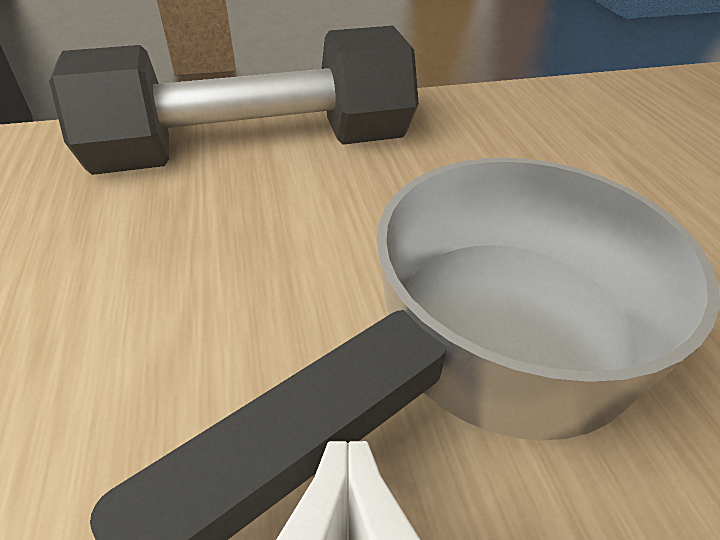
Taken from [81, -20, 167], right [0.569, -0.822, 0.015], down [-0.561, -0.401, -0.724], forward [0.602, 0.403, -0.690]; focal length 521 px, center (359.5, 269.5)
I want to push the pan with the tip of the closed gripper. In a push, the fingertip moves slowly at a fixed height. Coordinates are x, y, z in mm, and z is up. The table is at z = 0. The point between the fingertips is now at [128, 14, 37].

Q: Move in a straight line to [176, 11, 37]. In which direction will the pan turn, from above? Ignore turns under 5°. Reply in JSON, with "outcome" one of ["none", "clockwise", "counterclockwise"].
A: {"outcome": "none"}
